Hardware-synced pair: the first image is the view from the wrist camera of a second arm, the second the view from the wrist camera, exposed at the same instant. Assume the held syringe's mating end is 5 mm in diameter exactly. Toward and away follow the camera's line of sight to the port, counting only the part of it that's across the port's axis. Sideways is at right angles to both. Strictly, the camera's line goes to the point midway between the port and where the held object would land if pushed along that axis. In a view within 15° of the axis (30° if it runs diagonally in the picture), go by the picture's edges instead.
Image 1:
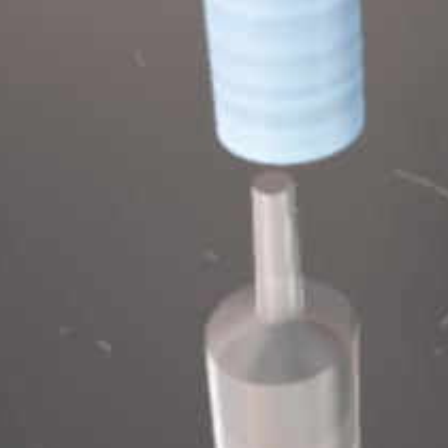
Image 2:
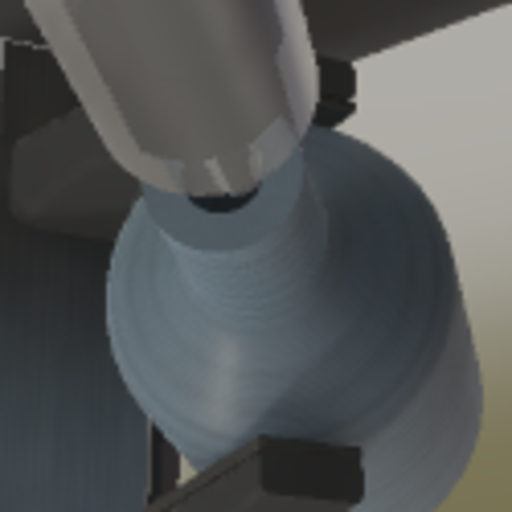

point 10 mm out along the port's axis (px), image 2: [202, 134]
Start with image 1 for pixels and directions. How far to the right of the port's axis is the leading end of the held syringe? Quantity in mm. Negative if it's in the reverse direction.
-2.3
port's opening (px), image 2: [222, 174]
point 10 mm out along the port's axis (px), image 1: [297, 206]
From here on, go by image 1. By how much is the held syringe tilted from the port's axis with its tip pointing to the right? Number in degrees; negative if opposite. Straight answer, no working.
1
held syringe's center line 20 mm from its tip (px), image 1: [281, 328]
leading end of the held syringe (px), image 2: [239, 171]
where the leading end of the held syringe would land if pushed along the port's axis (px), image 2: [256, 207]
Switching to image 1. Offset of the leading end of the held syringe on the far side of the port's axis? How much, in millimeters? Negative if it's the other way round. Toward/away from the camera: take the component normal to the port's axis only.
3.6
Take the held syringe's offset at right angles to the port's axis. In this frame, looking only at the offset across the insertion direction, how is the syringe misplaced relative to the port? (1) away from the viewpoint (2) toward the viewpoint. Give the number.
1
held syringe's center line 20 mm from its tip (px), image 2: [205, 87]
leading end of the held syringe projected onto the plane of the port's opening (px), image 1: [266, 104]
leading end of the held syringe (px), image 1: [272, 182]
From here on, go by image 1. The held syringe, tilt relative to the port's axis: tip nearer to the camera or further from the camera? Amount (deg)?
2° nearer
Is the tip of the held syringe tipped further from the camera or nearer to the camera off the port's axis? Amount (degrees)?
2° nearer
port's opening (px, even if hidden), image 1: [291, 122]
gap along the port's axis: 9.3 mm
